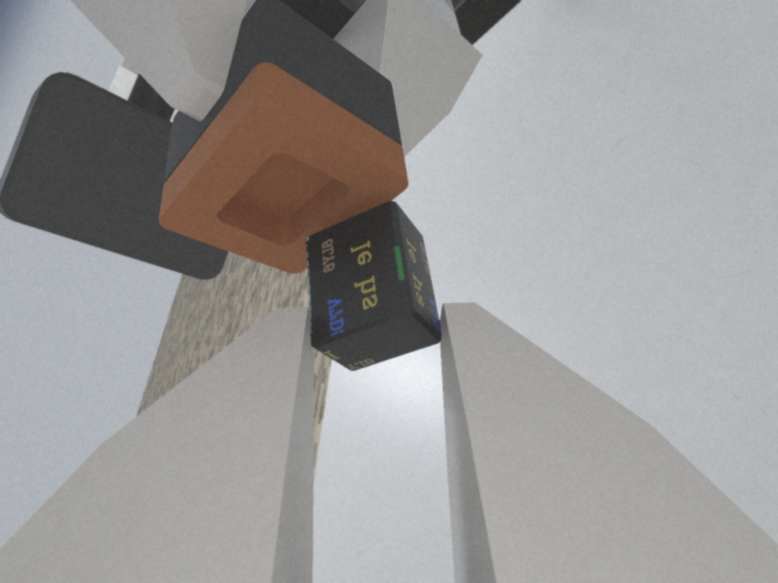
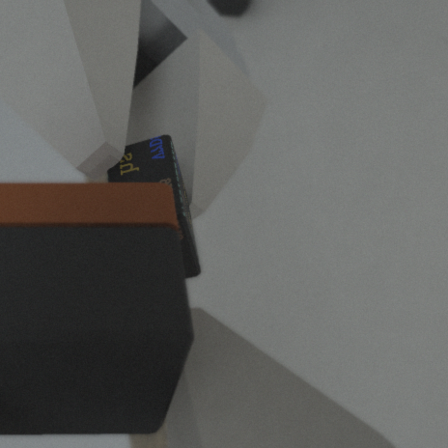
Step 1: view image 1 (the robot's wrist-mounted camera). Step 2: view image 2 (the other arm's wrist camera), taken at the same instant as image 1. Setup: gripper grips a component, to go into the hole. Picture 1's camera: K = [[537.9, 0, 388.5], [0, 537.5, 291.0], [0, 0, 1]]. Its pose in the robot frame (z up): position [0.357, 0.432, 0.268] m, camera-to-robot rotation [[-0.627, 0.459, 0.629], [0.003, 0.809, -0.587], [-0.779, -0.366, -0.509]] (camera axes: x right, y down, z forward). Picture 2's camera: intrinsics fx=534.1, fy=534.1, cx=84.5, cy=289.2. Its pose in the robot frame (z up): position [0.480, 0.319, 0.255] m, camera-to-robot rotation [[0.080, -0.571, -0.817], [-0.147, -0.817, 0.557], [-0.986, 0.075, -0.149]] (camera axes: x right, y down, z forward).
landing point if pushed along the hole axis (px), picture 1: [364, 225]

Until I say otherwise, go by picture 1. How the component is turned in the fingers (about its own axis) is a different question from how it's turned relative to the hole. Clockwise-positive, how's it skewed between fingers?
-27°

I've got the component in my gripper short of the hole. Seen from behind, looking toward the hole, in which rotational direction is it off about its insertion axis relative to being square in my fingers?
Counter-clockwise
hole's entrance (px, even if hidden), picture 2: [75, 255]
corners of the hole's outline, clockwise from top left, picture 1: [277, 148], [355, 189], [287, 247], [212, 218]

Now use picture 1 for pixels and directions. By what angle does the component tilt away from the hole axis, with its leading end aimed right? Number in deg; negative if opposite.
-1

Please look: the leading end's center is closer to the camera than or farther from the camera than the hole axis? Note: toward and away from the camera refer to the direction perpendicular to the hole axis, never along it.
farther

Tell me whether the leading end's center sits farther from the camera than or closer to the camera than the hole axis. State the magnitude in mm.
farther, 6.3 mm

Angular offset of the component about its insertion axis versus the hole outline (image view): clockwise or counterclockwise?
clockwise

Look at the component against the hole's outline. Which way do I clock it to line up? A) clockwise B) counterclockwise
B
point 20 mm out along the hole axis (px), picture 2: [75, 168]
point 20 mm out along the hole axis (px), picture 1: [283, 315]
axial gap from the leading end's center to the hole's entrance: 2.3 mm
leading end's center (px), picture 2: [158, 257]
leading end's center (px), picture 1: [365, 235]
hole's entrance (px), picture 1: [282, 204]
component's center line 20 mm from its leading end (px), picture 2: [148, 175]
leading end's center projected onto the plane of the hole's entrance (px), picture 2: [159, 267]

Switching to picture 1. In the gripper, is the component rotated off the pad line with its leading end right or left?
left

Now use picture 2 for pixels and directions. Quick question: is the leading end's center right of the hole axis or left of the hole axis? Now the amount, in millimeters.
right, 13.5 mm
